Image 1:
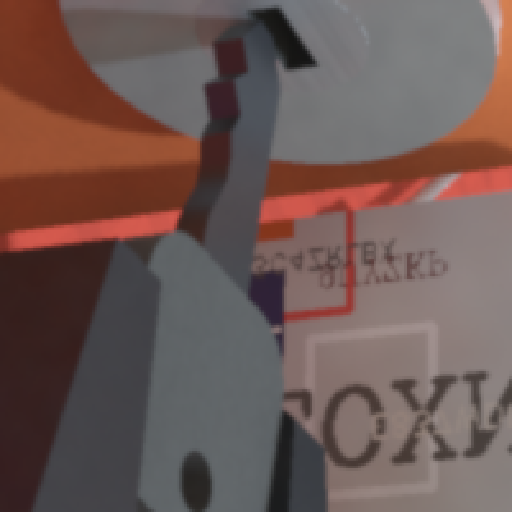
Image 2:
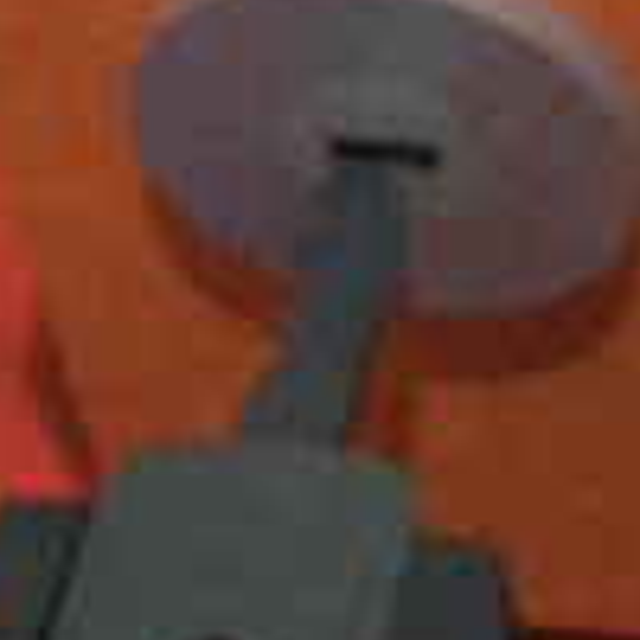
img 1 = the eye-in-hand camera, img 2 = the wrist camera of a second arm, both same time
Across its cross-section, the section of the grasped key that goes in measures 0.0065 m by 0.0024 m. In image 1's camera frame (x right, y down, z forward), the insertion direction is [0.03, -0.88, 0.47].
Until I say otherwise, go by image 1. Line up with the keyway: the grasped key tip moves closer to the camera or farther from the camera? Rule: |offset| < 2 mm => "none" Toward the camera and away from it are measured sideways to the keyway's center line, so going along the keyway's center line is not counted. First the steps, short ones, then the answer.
Image 1: tip at (251, 31), keyway at (282, 38)
Image 2: tip at (365, 172), keyway at (384, 154)
Let g be the gap along the axis, d the offset away from image 1's camera, and s the offset to the right in image 1
s ≈ -2.2 mm
In image 1 it looks -0.1 mm out along the axis: 0.79 g + 0.61 d + 0.01 s = -0.1
In image 2 it looks -0.8 mm across the axis (right is positive): 0.97 d + 0.24 s = -0.8
Solving: g = 0.1 mm, d = -0.3 mm
Answer: none
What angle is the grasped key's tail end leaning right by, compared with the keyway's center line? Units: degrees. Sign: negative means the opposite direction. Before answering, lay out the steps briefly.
Tip at (251, 31)
30 mm back along its center line: (186, 402)
If it were straight, that would be at (187, 402)
The difference has a component of 0.6 px left
At about 16.23 px/mm, that's 0.6 / 16.23 = 0.0 mm
Its tail end leans asin(0.0 / 30) = 0° that way
Answer: 0
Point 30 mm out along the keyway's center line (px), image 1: (222, 407)
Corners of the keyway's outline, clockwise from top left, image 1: (243, 11), (279, 5), (319, 65), (285, 70)
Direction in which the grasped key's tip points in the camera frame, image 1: [0.03, -0.88, 0.47]
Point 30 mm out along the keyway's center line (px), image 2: (263, 577)
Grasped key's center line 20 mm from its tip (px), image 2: (286, 446)
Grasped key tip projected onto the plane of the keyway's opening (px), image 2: (365, 170)
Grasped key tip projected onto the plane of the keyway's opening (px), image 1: (252, 30)
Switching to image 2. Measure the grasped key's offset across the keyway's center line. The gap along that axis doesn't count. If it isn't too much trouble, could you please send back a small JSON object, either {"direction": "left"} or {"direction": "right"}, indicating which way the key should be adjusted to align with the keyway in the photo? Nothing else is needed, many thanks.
{"direction": "right"}
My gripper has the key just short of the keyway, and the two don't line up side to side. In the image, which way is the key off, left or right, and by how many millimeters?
Left, 0.8 mm
